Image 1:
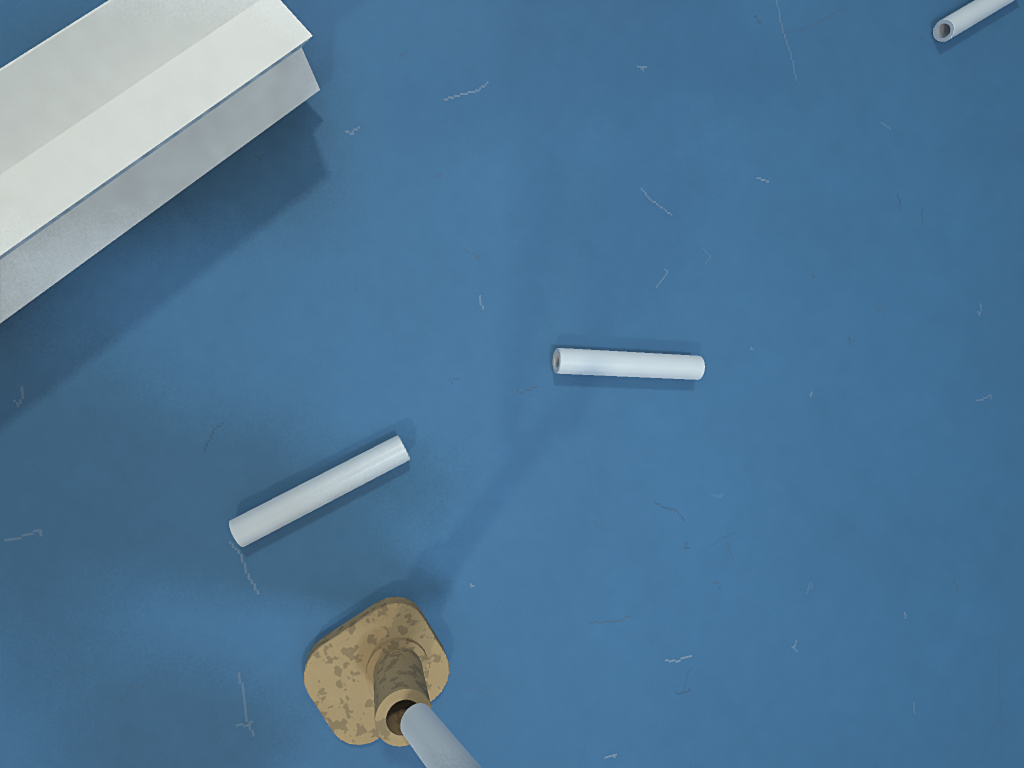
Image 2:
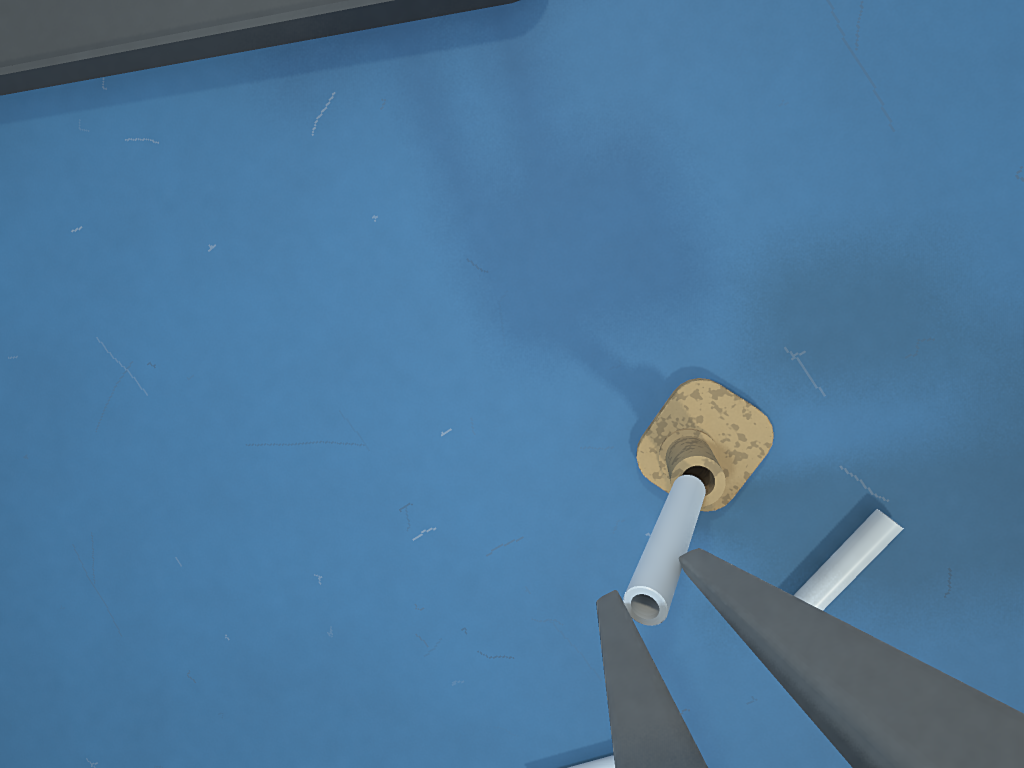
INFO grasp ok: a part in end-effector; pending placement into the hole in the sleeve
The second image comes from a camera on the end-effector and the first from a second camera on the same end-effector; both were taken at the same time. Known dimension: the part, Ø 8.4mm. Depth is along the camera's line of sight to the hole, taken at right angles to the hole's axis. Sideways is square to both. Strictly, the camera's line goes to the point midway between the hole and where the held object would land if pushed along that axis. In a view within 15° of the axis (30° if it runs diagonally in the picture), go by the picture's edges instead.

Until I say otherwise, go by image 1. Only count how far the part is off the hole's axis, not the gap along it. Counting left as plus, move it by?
2.9 mm
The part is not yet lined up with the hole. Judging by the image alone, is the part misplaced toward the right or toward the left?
Toward the right
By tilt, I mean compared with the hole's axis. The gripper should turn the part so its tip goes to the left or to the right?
So the tip goes to the right.
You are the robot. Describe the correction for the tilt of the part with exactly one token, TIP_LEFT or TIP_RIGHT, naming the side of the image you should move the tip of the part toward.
TIP_RIGHT
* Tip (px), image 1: [416, 720]
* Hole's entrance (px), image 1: [403, 717]
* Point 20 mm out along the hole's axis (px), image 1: [410, 767]
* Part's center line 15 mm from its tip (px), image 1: [440, 751]
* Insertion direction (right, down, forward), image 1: [-0.25, 0.02, 0.97]
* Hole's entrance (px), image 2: [697, 481]
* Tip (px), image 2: [688, 489]
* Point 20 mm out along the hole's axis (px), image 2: [707, 506]
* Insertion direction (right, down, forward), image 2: [0.21, -0.13, 0.97]
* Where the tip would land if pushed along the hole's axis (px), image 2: [688, 486]
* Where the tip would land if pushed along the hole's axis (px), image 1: [415, 715]
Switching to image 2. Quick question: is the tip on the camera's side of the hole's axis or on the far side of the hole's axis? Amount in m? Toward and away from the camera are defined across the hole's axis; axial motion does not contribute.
Far side, 0.0006 m
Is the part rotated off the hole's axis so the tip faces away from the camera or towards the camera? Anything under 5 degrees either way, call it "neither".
neither
